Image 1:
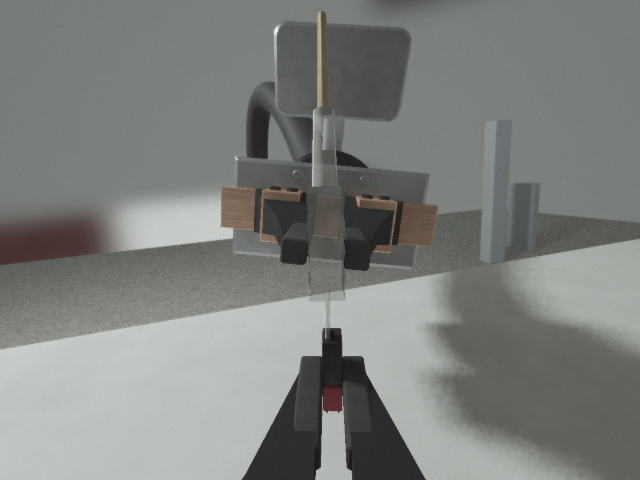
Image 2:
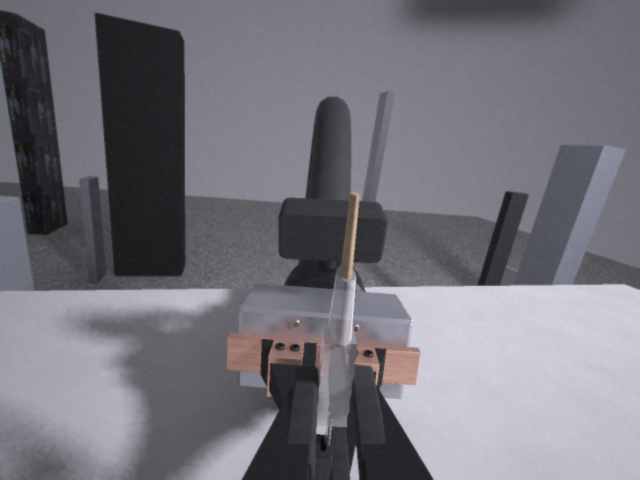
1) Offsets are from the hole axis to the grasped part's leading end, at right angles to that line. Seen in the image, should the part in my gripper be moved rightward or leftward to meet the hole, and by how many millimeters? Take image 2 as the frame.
Leftward, 1.2 mm
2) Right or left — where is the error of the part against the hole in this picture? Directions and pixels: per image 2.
Right
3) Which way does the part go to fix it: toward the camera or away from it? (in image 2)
Toward the camera, 1.6 mm.
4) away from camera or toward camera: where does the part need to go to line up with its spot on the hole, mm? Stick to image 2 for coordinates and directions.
toward camera, 1.6 mm
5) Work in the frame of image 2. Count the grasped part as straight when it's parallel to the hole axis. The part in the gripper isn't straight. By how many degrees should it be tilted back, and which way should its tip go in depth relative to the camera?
3°, tip toward the camera
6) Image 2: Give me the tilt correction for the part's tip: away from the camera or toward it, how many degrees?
Toward the camera, 3°
